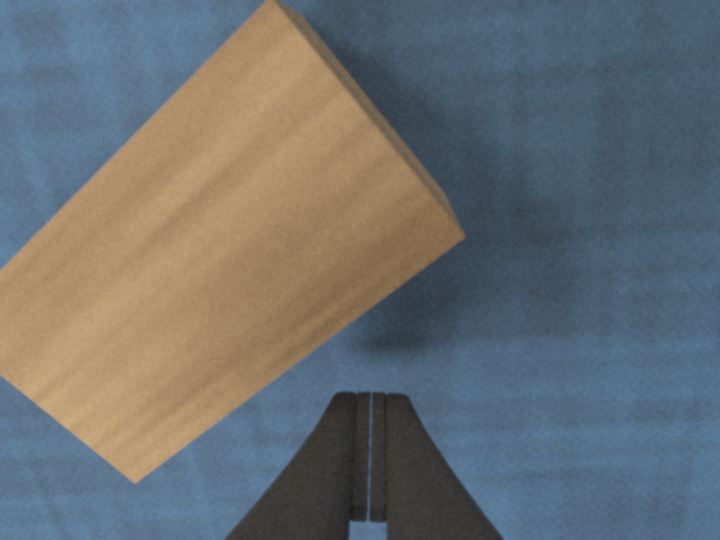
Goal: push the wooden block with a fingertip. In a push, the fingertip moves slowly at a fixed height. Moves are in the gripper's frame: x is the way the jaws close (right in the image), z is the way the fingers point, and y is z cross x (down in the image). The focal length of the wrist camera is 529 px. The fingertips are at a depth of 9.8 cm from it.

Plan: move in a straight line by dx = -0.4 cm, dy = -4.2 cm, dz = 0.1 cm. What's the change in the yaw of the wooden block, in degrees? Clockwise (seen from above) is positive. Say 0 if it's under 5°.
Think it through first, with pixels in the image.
The push goes from (371, 399) to (352, 170).
In the image, it goes mostly up.
The center of mass is at (216, 254). Projected to the push's height, it's at (220, 248).
The push's line passes right of the center of mass.
Pushing up, right of the center of mass, turns it counterclockwise.
Answer: -32

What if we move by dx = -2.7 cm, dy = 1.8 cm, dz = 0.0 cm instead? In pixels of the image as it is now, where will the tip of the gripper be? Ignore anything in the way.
(233, 471)
